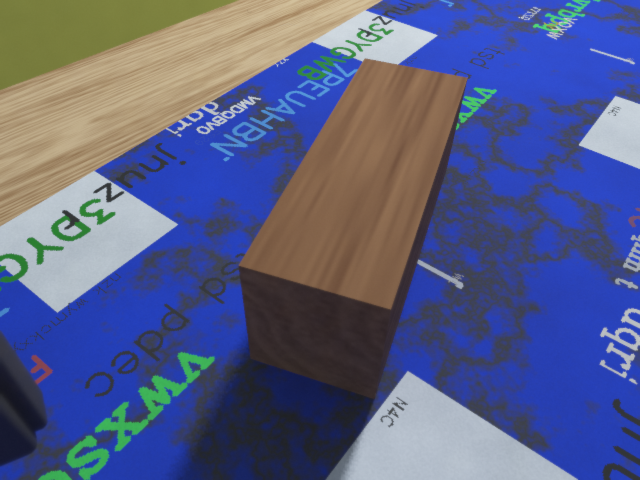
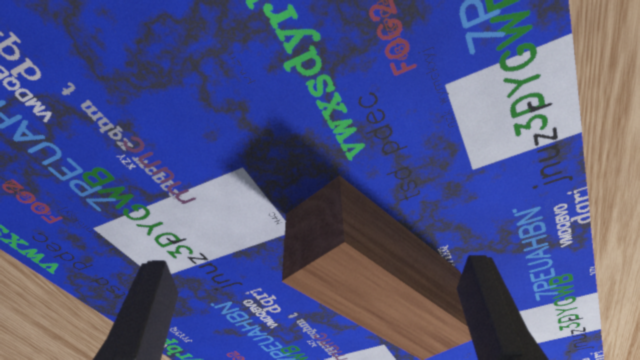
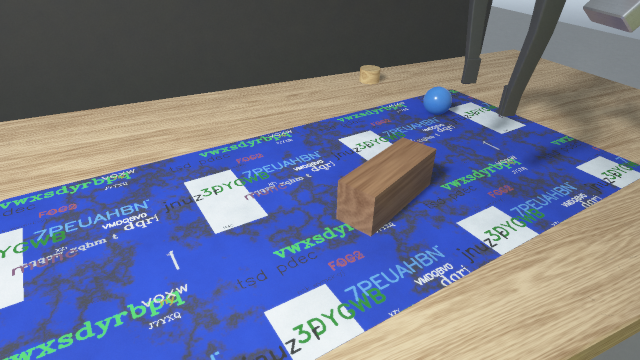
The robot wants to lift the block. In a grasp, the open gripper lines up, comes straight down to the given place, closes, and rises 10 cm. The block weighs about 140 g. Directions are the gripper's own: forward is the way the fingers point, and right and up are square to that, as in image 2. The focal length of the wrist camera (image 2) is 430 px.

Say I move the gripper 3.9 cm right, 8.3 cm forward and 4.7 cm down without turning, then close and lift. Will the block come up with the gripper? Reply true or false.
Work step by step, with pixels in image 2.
Open fingertips: (311, 195) and (475, 192)
Their height above the table: 1.7 cm
Way in: clear.
The fingers overlap it by 3.0 cm from their tips.
They only catch its edge, so the first finger pushes it aside.
Answer: false

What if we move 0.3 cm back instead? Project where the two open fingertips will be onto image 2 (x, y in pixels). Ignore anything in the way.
(170, 286) and (464, 281)
